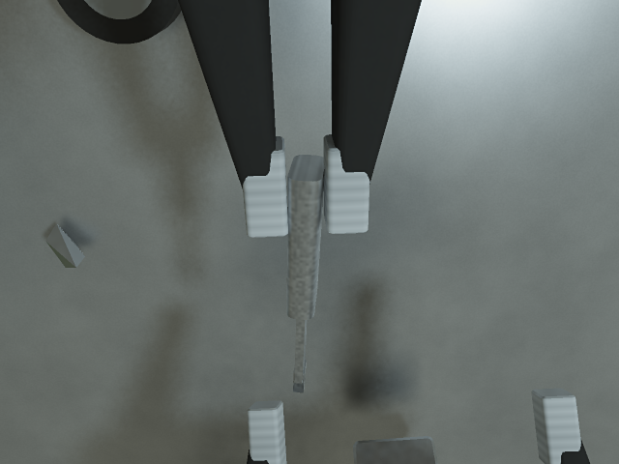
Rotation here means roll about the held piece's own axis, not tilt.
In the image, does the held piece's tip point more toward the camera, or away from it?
Away
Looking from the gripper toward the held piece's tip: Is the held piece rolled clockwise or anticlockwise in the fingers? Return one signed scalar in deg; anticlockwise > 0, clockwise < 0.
-8
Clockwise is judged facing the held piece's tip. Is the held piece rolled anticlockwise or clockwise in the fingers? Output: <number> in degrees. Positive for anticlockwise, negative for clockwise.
8
